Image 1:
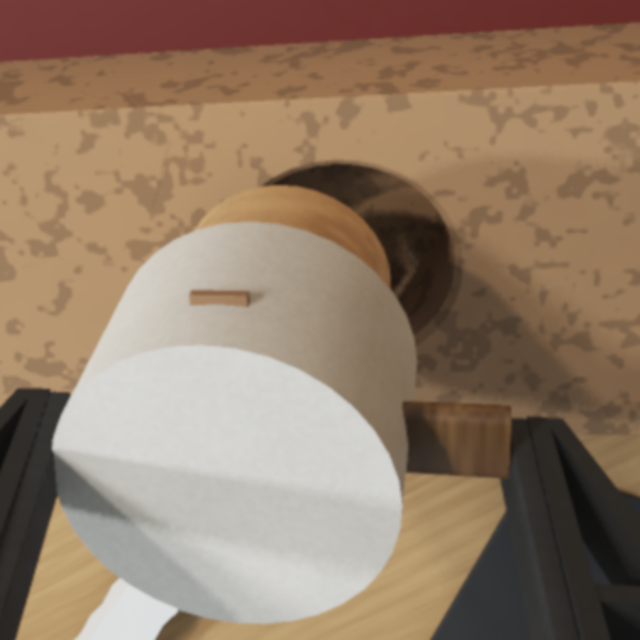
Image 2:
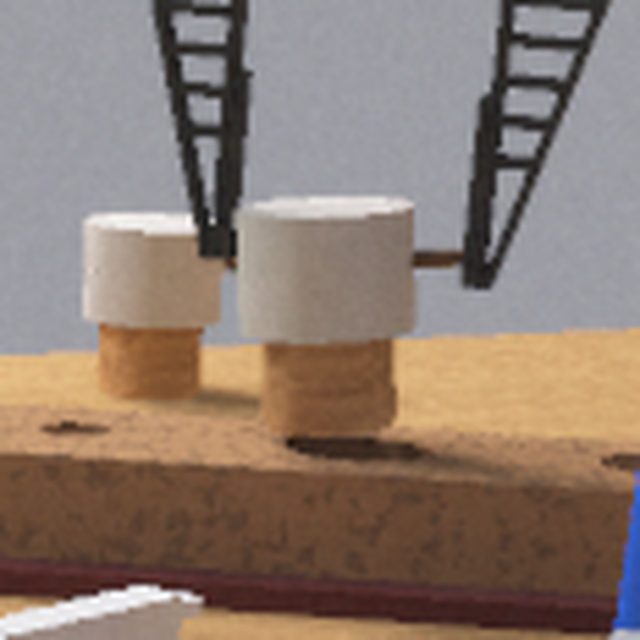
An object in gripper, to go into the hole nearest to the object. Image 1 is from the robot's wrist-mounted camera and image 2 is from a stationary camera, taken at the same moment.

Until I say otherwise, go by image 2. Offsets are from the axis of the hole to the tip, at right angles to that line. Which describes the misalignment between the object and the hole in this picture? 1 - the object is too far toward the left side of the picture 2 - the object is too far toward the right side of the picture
1

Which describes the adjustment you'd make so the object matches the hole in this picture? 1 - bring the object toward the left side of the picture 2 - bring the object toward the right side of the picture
2

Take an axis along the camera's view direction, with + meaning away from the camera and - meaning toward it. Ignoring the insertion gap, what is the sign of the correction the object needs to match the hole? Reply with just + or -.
-

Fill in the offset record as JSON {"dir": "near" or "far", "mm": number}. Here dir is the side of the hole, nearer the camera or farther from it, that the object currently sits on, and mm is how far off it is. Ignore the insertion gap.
{"dir": "far", "mm": 1.8}

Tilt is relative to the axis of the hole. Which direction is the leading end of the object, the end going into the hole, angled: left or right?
right
